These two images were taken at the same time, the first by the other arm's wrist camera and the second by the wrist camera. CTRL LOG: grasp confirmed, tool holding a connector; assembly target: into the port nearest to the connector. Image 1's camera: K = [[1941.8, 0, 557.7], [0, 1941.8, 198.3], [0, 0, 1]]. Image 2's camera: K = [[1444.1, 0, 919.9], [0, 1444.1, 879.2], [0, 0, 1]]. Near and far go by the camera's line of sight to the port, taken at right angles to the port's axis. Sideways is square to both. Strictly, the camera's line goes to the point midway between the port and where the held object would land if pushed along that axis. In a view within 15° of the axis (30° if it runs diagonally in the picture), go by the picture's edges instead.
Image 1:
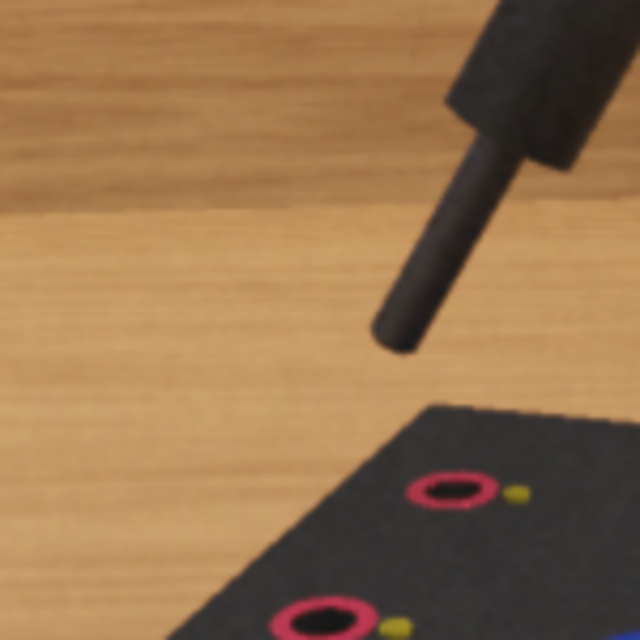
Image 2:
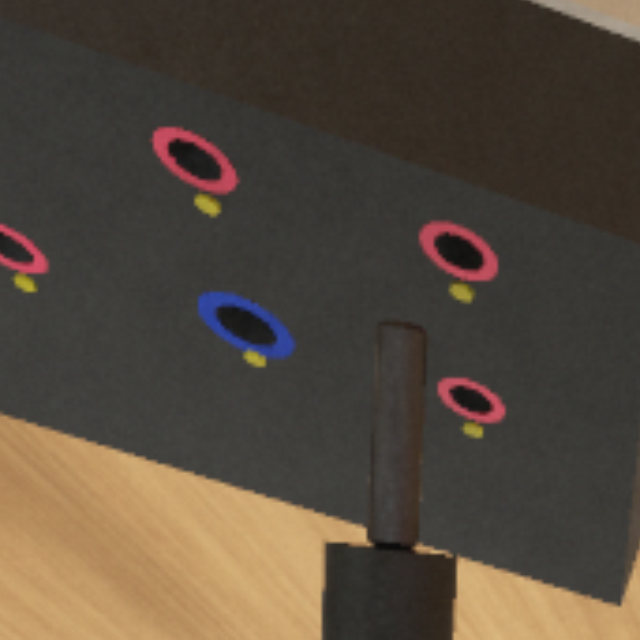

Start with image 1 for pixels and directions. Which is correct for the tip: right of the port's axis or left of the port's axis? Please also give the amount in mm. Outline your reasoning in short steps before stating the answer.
Tip at (389, 345), port at (452, 490)
Gap along the axis ≈ 11.3 mm
Pushed straight in, it lands at (397, 489)
Its miss has a component of 55.6 px left
Scale that way ≈ 13.46 px/mm
Offset = 55.6 / 13.46 = 4.1 mm
So: 4.1 mm left
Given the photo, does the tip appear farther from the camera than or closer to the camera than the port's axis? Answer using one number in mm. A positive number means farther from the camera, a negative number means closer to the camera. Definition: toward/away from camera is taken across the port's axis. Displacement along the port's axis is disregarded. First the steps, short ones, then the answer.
Image 1: tip at (389, 345), port at (452, 490)
Image 2: tip at (402, 323), port at (459, 251)
Let g be the gap along the axis, d the offset away from image 1's camera, and s the offset to the right in image 1
s ≈ -4.1 mm
In image 1 it looks 10.8 mm out along the axis: 0.92 g + 0.39 d + 0.01 s = 10.8
In image 2 it looks -1.9 mm across the axis (right is positive): 0.77 d + 0.64 s = -1.9
Solving: g = 11.4 mm, d = 0.9 mm
So: 0.9
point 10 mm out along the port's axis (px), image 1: (446, 363)
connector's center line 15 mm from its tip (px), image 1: (487, 170)
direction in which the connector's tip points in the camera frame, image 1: [-0.49, 0.85, 0.20]
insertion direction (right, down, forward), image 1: [0.03, 0.97, 0.25]
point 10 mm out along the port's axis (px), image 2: (422, 345)
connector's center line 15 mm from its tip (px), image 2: (393, 512)
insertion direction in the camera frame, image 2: [0.21, -0.92, 0.32]
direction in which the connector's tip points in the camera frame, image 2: [0.12, -0.97, -0.20]
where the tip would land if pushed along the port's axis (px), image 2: (446, 215)
